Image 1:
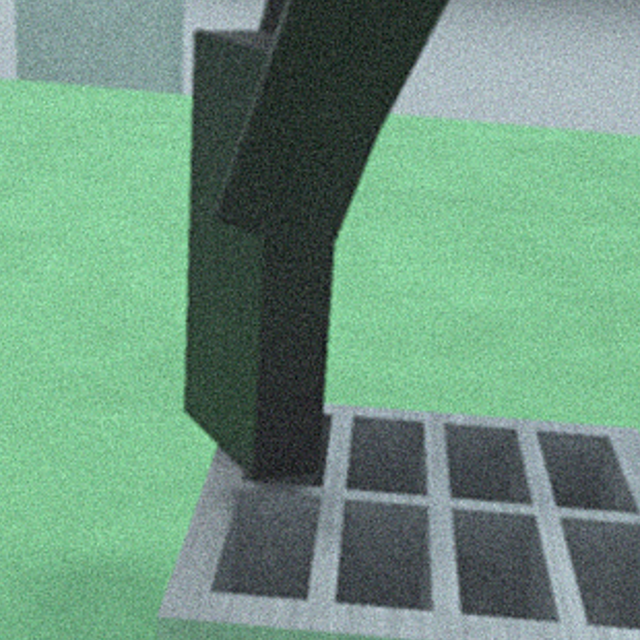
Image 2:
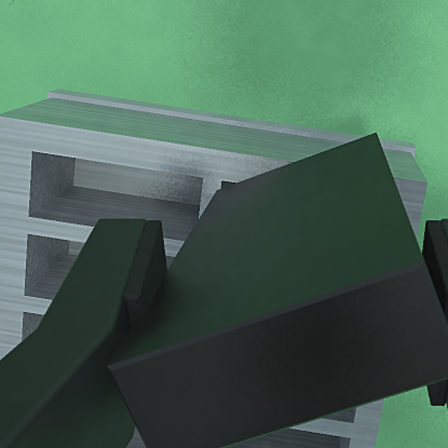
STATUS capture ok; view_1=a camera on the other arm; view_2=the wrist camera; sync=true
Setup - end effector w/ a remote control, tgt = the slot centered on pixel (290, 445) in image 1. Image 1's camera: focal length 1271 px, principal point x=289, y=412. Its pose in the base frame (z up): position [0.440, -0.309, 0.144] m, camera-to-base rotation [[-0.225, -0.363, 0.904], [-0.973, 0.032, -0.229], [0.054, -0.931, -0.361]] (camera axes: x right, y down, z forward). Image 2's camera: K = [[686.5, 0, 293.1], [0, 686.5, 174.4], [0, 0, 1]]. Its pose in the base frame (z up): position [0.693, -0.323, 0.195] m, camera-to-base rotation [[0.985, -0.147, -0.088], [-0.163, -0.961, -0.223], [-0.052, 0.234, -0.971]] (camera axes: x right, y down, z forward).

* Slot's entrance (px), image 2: x=302, y=226
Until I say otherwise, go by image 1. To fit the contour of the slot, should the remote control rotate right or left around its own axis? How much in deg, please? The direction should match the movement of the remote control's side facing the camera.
29 degrees left
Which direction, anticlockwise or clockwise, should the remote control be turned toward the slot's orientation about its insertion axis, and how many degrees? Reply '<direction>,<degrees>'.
clockwise,29
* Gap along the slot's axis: 0.1 mm
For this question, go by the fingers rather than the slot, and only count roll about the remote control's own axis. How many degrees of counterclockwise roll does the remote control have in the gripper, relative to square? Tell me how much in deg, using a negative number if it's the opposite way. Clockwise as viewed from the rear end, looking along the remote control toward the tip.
21
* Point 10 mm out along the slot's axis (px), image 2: x=300, y=240
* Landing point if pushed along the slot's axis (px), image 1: x=248, y=442
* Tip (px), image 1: x=248, y=441
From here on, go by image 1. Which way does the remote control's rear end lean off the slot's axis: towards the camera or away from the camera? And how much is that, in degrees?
0 degrees
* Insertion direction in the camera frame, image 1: [-0.05, 0.93, 0.36]
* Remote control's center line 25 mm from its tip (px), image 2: x=302, y=223
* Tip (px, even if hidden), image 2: x=306, y=190
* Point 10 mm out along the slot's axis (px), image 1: x=293, y=400
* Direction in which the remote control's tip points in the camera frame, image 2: [0.05, -0.23, 0.97]
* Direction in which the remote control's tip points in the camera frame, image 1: [-0.05, 0.93, 0.36]
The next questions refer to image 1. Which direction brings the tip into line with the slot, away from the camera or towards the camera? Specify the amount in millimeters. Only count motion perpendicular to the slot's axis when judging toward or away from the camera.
0.3 mm towards
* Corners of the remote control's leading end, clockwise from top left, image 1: x=186, y=413, x=243, y=407, x=316, y=472, x=253, y=481
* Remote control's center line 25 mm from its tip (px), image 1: x=253, y=328
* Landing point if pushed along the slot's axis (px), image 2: x=306, y=190
